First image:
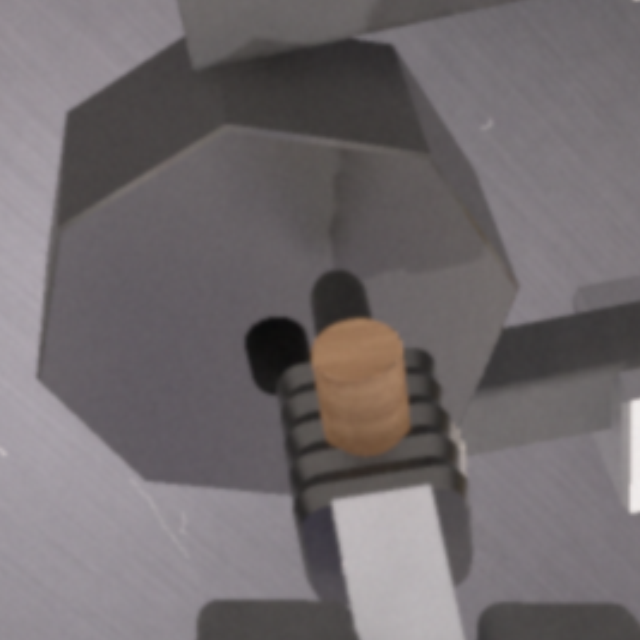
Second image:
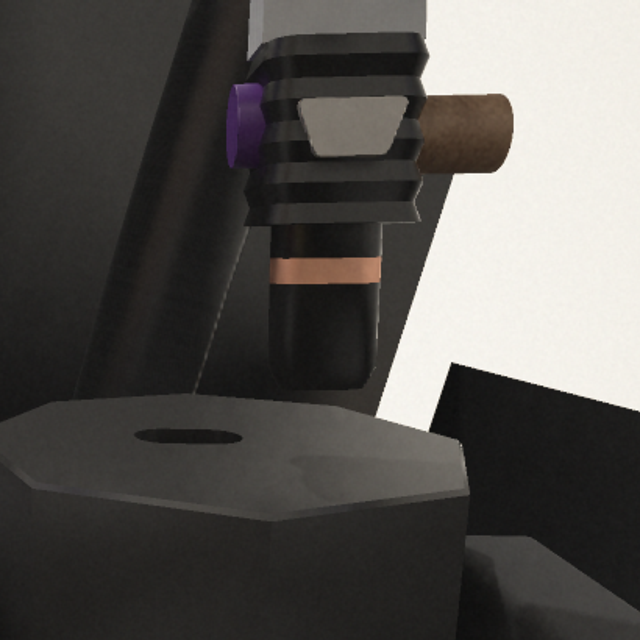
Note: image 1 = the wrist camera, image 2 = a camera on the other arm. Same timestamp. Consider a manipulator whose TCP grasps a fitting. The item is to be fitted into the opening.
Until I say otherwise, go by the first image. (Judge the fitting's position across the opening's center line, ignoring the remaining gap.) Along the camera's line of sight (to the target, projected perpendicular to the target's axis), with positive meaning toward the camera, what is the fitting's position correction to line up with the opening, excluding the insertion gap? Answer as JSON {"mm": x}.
{"mm": -13.3}
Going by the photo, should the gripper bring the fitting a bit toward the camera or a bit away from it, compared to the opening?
A bit away from the camera, 13.3 mm.
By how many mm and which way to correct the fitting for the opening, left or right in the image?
7.6 mm left
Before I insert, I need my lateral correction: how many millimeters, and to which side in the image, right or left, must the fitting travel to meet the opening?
7.6 mm, left
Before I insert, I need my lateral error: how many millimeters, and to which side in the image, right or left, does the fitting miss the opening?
7.6 mm, right
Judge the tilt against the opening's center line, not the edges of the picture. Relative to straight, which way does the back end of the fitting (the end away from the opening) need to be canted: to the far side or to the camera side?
Camera side
